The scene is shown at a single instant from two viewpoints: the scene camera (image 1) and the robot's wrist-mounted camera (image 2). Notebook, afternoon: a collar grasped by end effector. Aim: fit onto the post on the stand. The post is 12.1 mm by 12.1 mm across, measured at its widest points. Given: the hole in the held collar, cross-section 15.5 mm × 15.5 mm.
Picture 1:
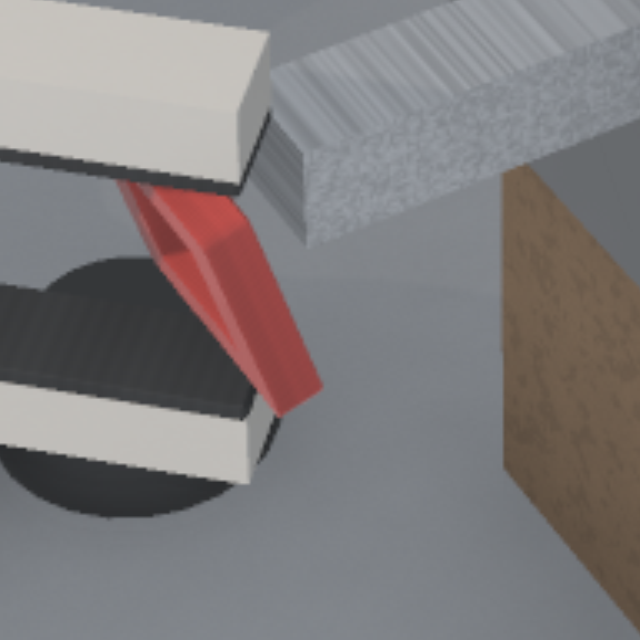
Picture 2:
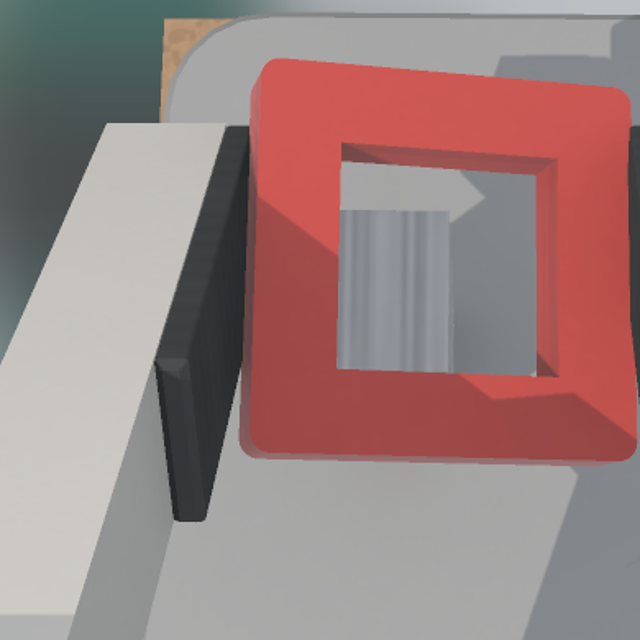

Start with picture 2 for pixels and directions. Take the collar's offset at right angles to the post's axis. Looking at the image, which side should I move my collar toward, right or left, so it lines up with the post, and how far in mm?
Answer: Left, 5.0 mm
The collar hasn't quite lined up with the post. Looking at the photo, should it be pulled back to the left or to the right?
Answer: It should be pulled back to the left.
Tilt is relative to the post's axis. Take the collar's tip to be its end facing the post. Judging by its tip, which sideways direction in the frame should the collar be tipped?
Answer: Right
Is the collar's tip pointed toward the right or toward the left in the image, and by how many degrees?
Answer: Toward the left, 15°
